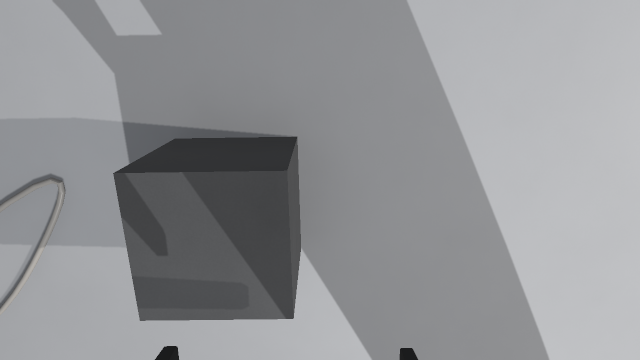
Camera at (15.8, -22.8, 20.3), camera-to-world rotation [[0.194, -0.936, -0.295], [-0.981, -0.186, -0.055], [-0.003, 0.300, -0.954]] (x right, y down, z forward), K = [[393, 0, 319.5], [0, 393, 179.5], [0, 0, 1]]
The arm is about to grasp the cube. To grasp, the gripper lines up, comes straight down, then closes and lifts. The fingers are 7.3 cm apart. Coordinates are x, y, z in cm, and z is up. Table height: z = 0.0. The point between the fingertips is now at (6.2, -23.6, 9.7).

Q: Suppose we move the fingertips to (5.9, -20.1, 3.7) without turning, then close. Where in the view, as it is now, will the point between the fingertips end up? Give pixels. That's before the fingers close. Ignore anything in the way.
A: (225, 259)

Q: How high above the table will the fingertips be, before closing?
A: 3.7 cm

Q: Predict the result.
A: It's held firmly, and lifts cleanly.
